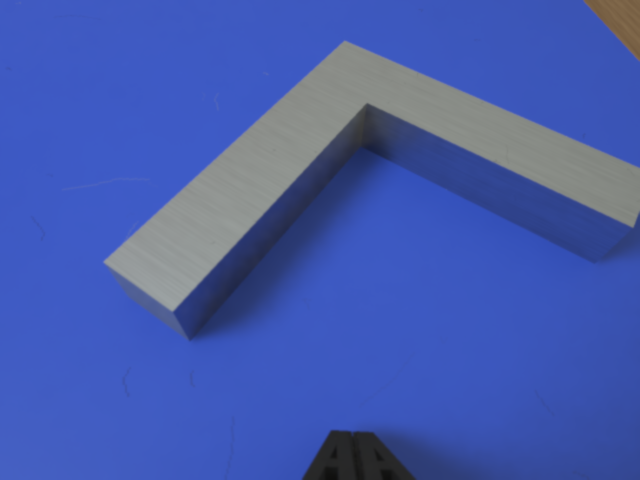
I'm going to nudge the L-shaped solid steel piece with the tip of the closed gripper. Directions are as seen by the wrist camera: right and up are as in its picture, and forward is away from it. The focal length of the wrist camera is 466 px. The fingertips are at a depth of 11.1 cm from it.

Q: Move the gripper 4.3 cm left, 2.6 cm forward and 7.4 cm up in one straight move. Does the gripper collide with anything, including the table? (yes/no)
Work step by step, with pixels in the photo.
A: Path of the gripper's tip: (351, 443) to (198, 152)
Height above the table: 0.6 cm to 2.3 cm
After 5.2 cm, a finger hits the L-shaped solid steel piece at (237, 247).
Answer: yes

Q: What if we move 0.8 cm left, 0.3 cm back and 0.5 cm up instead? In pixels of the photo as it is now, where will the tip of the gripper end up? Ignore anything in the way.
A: (317, 425)

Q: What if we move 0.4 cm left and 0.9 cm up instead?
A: (334, 405)
